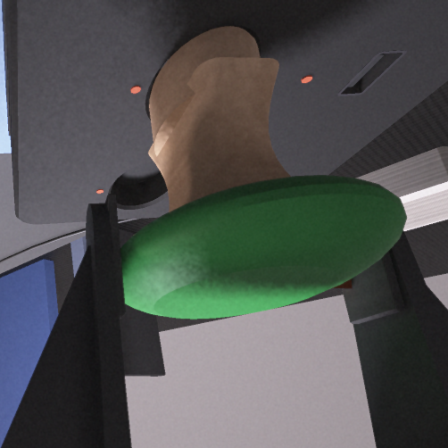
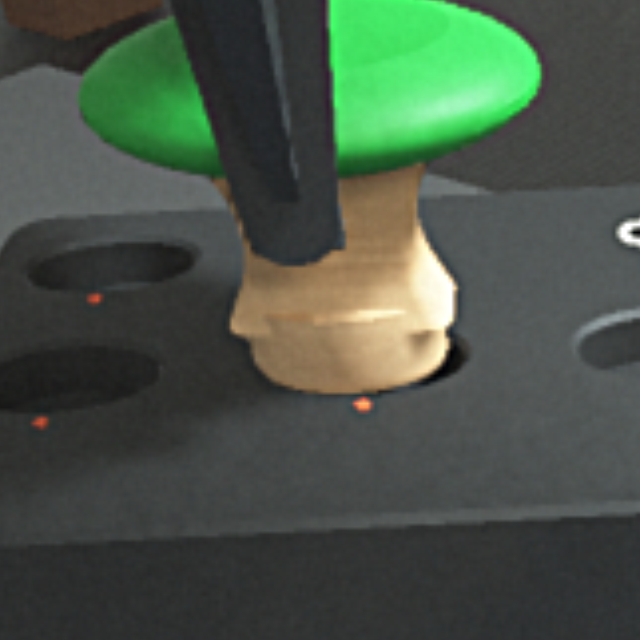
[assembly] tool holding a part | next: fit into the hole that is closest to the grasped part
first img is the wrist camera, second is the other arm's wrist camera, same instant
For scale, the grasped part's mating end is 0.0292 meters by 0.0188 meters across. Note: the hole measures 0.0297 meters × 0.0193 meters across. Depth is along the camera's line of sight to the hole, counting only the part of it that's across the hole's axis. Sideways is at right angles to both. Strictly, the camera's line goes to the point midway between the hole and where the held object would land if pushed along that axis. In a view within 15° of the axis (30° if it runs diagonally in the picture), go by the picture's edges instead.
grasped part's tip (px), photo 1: [198, 79]
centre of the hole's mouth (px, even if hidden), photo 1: [198, 84]
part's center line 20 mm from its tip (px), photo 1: [212, 164]
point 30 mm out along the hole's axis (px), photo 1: [228, 213]
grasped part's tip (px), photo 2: [351, 358]
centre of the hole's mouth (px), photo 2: [368, 357]
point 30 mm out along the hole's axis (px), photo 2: [341, 158]
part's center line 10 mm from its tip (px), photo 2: [342, 299]
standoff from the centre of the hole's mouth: 0.6 mm
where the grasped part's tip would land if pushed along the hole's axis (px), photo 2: [352, 361]
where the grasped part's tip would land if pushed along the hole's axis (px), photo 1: [197, 77]
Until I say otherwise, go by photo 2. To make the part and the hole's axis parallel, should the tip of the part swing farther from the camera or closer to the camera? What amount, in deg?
2.9° closer
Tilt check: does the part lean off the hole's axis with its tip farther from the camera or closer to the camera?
farther
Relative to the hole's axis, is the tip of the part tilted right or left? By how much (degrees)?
0.4° right
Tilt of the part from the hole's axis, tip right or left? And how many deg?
0.4° right
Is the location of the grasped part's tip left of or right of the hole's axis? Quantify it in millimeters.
2.5 mm left
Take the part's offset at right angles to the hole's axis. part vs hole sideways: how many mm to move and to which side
2.5 mm, right
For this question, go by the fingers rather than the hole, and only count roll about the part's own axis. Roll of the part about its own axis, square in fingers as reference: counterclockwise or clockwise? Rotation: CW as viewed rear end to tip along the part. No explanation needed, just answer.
clockwise
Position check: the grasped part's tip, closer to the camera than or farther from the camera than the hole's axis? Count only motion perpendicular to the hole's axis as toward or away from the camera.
closer
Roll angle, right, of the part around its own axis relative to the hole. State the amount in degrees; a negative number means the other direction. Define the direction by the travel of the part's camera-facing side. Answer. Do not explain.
-2.9
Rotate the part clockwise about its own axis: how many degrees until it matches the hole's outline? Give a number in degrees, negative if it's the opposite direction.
-2.9
